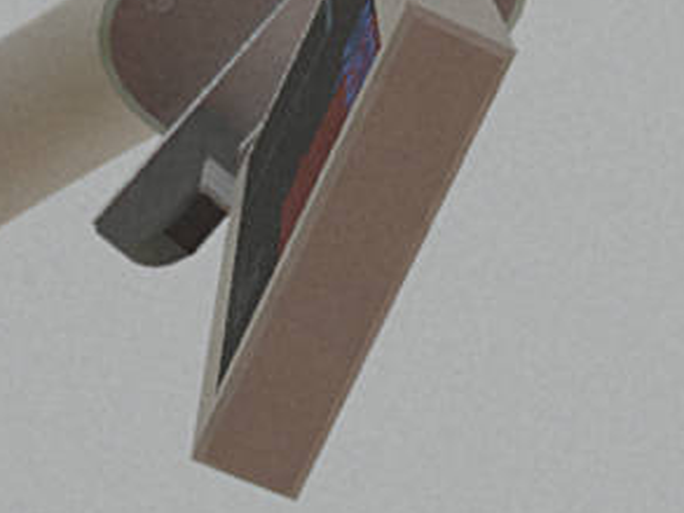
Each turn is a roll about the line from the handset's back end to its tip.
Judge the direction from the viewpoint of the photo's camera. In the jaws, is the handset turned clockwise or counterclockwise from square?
counterclockwise
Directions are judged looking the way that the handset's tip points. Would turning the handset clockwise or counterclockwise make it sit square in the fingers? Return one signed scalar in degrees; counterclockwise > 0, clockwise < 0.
16
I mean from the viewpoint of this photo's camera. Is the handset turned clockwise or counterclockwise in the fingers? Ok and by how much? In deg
counterclockwise, 16°
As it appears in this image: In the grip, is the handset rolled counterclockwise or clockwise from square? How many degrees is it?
counterclockwise, 16°
